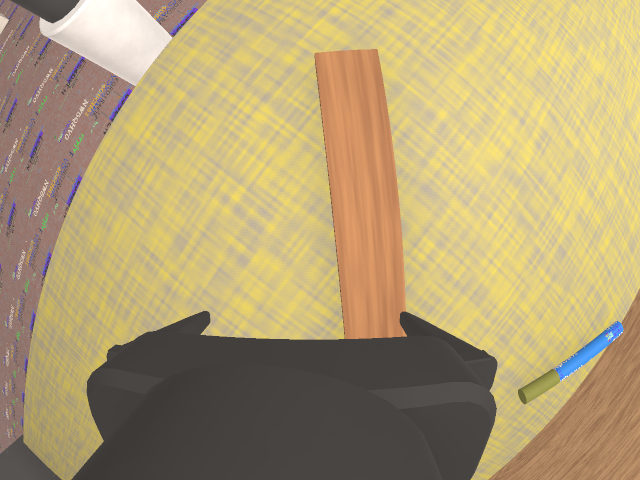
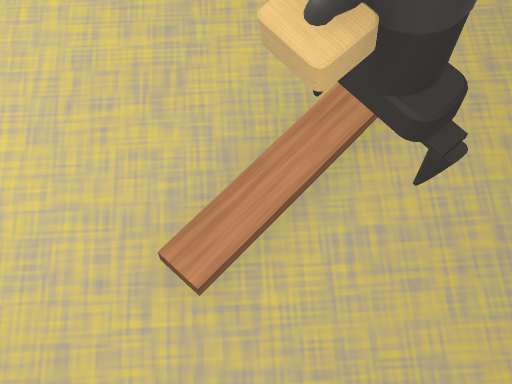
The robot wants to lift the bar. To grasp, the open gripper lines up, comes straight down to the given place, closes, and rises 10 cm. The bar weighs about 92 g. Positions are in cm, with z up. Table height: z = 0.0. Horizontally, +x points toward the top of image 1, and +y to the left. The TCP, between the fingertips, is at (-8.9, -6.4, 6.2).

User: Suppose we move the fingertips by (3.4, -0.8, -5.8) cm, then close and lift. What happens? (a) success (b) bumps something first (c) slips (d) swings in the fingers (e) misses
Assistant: b

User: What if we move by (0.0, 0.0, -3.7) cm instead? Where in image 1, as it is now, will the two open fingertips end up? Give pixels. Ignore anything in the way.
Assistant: (231, 295) and (384, 294)

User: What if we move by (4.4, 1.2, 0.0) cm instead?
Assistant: (181, 227) and (379, 225)
